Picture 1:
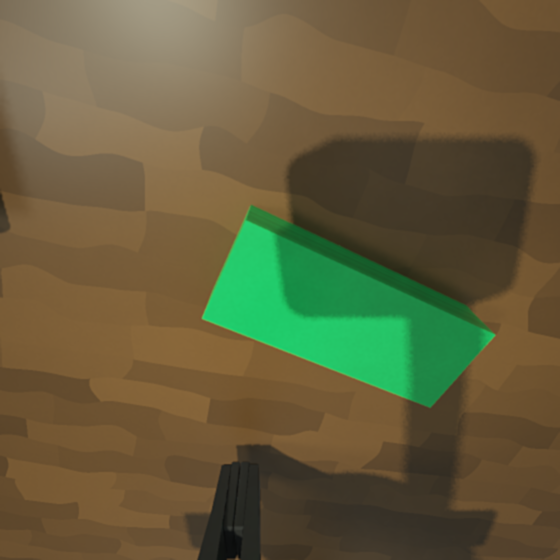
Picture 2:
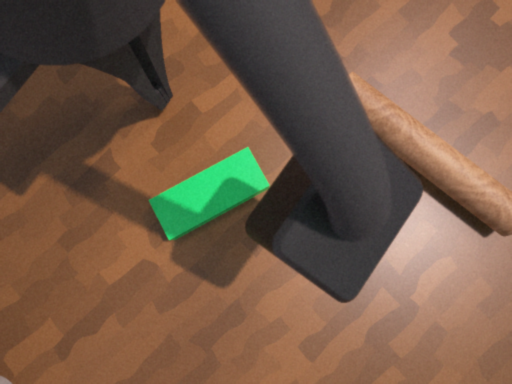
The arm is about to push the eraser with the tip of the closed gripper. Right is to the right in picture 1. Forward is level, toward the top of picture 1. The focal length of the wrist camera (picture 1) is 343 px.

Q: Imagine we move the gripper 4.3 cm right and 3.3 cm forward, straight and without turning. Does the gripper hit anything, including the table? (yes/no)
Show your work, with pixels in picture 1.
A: Path of the gripper's tip: (242, 476) to (417, 384)
Height above the table: 0.7 cm to 0.7 cm
After 4.3 cm, a finger hits the eraser at (409, 398).
Answer: yes
